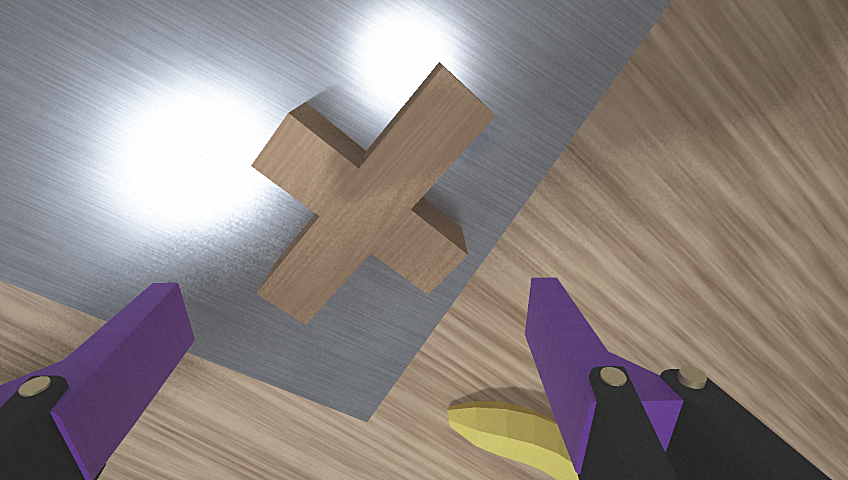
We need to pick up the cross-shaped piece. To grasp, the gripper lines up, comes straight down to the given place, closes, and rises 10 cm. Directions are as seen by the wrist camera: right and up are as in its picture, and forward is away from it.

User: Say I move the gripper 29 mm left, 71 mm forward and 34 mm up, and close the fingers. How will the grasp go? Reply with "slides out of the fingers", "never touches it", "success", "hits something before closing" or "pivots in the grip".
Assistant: hits something before closing

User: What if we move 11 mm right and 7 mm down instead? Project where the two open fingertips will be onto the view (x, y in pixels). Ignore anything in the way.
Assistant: (224, 336) and (564, 331)

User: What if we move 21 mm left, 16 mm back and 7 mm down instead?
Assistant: (65, 353) and (459, 346)

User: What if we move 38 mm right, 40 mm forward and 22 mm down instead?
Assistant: (346, 354) and (603, 350)
